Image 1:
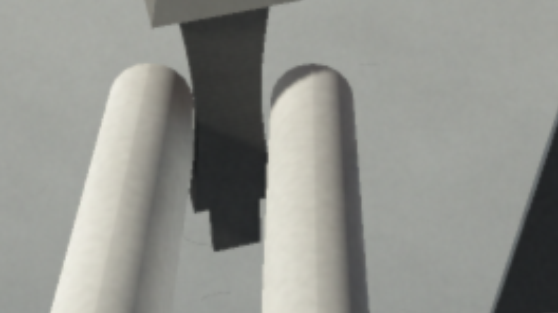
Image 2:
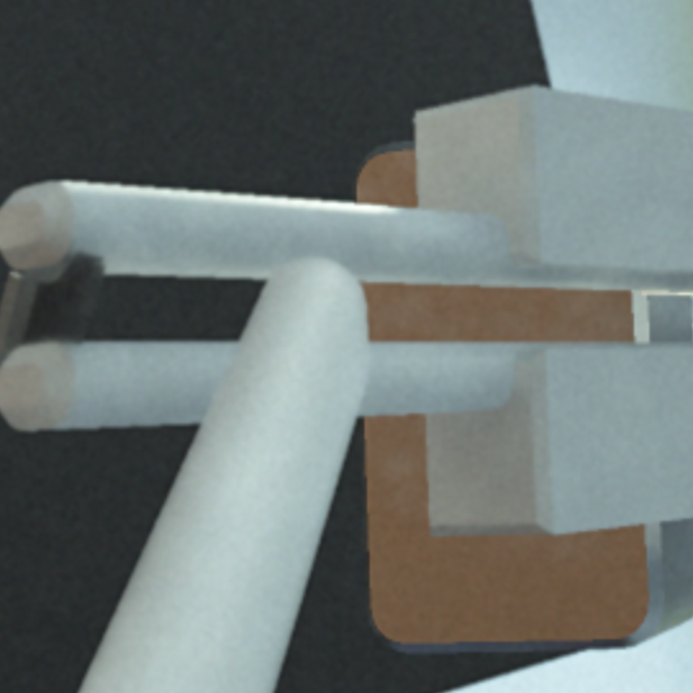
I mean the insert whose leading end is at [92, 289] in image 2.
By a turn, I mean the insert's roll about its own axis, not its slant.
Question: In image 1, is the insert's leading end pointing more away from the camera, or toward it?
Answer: away
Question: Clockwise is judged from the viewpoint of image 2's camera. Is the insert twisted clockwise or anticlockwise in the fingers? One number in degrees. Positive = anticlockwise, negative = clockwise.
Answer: -14
